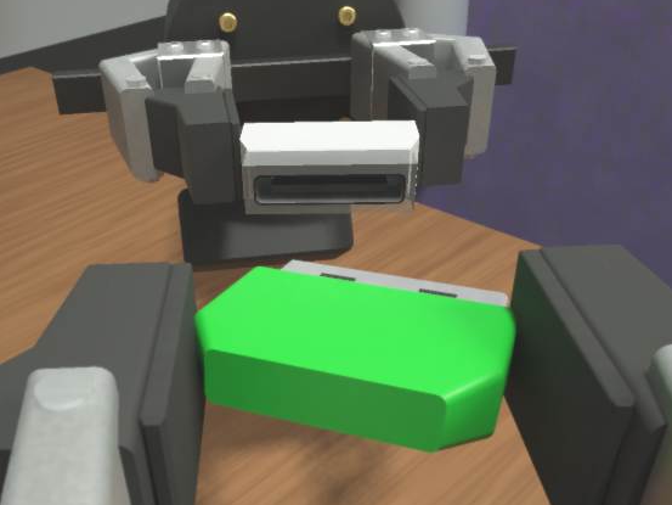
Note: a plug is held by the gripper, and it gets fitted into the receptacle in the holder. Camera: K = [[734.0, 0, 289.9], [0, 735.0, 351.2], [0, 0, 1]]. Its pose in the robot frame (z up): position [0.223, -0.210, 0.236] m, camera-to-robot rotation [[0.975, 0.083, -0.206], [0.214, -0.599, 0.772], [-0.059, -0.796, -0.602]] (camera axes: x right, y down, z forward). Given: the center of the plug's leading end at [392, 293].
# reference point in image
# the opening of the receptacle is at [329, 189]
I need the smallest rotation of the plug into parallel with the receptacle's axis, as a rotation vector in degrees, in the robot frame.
[10, 2, 18]

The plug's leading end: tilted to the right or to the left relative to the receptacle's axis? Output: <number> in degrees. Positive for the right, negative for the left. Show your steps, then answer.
Leading end at [392, 293]
30 mm back along its center line: [319, 396]
If it were straight, that would be at [414, 448]
The difference has a component of 91.2 px to the left
At about 10.26 px/mm, that's 91.2 / 10.26 = 8.9 mm
Its tail end leans asin(8.9 / 30) = 17° that way, so its leading end points to the right
So: 17

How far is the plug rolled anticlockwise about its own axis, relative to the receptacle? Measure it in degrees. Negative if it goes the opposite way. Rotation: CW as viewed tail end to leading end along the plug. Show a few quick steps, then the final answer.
Across its leading end, its midline runs from [288, 276] to [506, 312]
Matched to the receptacle, that would run from [288, 279] to [506, 308]
So it's rolled about 2° clockwise
So: -2

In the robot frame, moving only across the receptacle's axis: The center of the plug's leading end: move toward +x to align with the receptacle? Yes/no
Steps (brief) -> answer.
Move to the right ≈ -8.8 mm, along [0.98, 0.18, 0.06]
Move away from the viewer ≈ 8.0 mm, along [0.06, -0.03, -1.00]
x: -8.8 × 0.98 + 8.0 × 0.06 = -8.1 mm
So: no

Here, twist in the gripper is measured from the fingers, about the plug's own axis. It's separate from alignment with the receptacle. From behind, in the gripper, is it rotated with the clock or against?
with

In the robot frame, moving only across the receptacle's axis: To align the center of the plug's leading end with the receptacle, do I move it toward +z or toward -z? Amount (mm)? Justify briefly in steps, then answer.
Move to the right ≈ -8.8 mm, along [0.98, 0.18, 0.06]
Move away from the viewer ≈ 8.0 mm, along [0.06, -0.03, -1.00]
z: -8.8 × 0.06 + 8.0 × -1.0 = -8.5 mm
So: -z, 8.5 mm

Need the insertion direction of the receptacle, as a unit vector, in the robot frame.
[-0.18, 0.98, -0.04]

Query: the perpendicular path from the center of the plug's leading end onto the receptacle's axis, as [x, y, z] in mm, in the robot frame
[-8.1, -1.8, -8.5]

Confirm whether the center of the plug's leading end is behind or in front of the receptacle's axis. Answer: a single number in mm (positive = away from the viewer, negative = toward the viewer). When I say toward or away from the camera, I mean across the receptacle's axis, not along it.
-8.0

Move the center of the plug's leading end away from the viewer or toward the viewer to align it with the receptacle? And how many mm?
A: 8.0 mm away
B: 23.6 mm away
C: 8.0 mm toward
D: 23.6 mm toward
A

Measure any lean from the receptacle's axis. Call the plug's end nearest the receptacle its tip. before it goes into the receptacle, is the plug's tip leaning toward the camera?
no

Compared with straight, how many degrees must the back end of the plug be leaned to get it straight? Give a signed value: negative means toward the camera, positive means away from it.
+11°

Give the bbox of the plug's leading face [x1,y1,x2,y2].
[287, 258, 509, 330]

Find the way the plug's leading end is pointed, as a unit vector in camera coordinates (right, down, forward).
[0.35, -0.40, 0.84]

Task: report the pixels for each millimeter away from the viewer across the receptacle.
4.7

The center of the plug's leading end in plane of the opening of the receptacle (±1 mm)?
no

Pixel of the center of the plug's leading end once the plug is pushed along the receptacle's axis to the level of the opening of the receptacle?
[370, 146]
